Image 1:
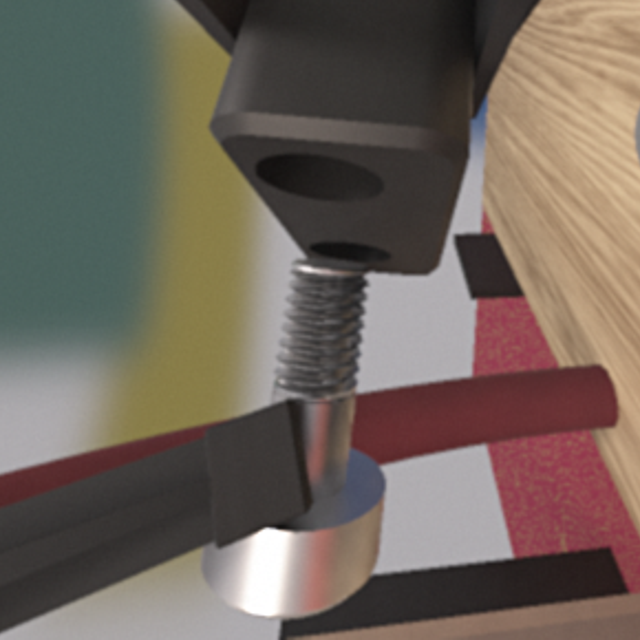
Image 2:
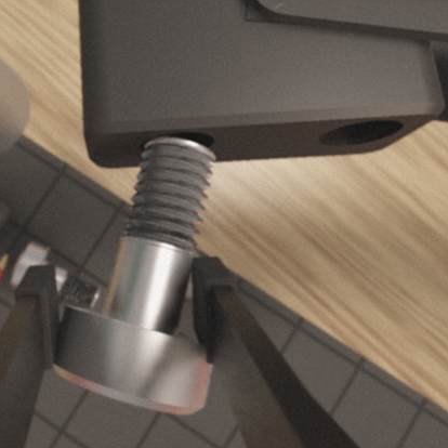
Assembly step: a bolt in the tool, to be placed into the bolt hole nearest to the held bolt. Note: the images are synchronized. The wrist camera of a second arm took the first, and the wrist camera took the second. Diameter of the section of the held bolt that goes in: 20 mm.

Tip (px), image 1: (332, 263)
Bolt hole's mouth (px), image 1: (350, 252)
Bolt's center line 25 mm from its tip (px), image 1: (317, 373)
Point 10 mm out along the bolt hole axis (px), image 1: (344, 294)
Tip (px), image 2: (180, 150)
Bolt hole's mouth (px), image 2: (176, 144)
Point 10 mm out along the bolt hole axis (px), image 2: (179, 179)
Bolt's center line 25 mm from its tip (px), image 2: (159, 239)
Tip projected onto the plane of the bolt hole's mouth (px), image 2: (179, 140)
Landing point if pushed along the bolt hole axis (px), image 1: (334, 251)

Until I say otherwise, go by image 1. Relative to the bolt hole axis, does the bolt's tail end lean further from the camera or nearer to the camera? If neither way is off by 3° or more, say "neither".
Further

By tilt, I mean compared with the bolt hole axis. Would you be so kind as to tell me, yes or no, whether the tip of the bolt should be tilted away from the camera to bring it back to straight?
Yes

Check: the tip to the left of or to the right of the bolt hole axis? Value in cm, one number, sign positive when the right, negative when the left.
-0.41

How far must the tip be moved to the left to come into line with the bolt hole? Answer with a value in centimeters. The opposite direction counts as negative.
-0.41
